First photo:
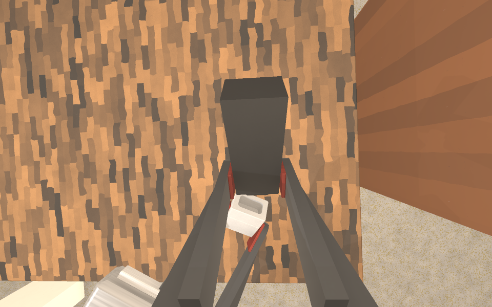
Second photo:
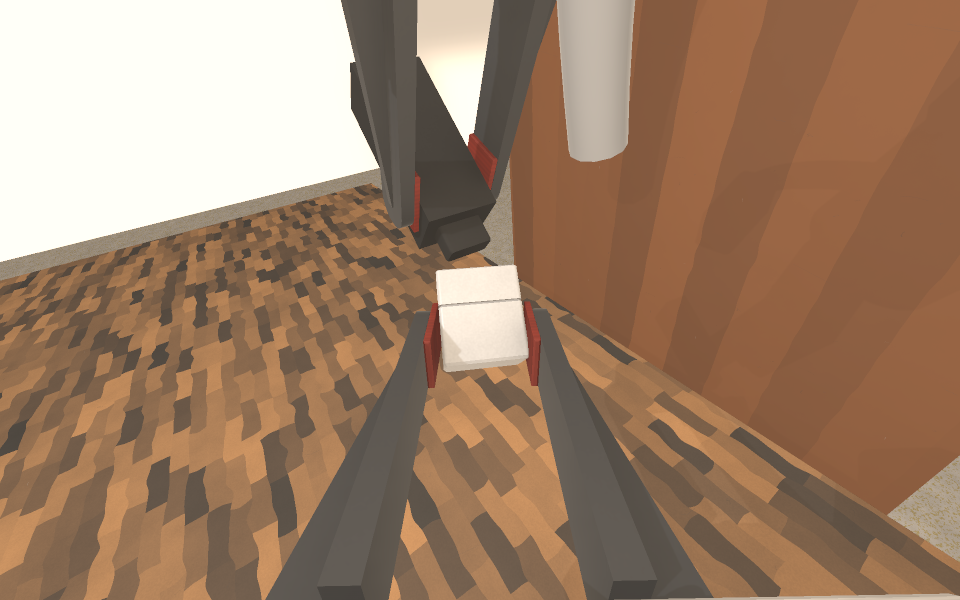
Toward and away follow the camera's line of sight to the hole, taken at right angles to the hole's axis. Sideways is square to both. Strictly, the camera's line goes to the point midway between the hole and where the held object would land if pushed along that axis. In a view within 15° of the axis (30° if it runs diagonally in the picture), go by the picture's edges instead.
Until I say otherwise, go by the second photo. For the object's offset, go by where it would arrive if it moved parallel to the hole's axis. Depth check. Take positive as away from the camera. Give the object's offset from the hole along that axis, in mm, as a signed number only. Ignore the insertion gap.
+4.7

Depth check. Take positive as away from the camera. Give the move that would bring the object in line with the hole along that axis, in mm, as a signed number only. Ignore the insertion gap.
-4.7

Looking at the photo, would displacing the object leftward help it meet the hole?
No

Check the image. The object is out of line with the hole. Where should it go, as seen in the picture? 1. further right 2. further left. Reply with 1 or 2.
1

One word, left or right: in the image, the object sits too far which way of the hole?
left

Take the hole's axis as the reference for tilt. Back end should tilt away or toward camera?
away

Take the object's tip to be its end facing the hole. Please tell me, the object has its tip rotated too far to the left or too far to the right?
Too far to the right.
